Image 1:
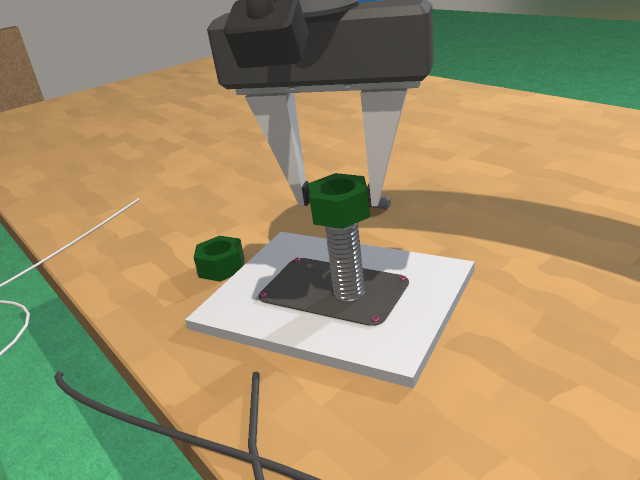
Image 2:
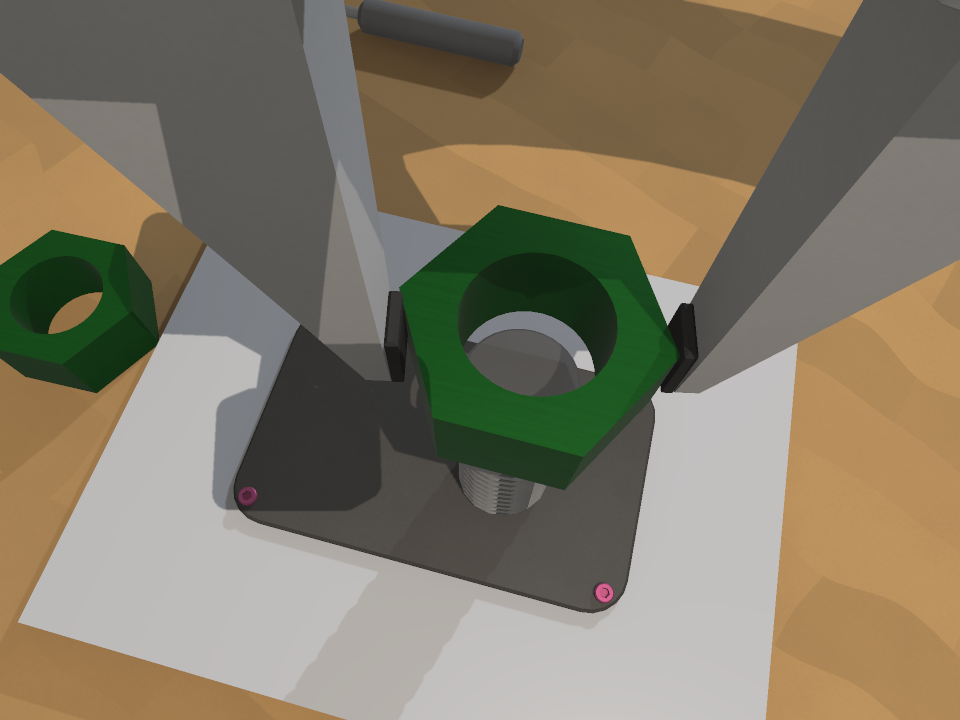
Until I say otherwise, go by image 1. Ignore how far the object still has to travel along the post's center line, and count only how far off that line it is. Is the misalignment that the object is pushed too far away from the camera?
No
